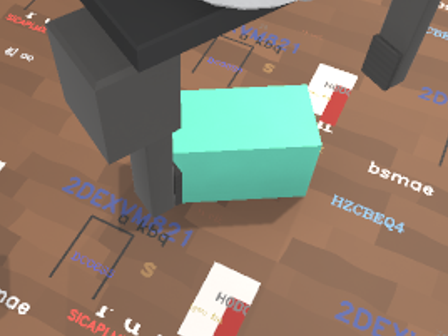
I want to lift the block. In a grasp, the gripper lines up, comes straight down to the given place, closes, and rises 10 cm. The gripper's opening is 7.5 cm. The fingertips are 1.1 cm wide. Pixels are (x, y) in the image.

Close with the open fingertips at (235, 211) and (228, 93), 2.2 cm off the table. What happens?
It's held firmly, and lifts cleanly.
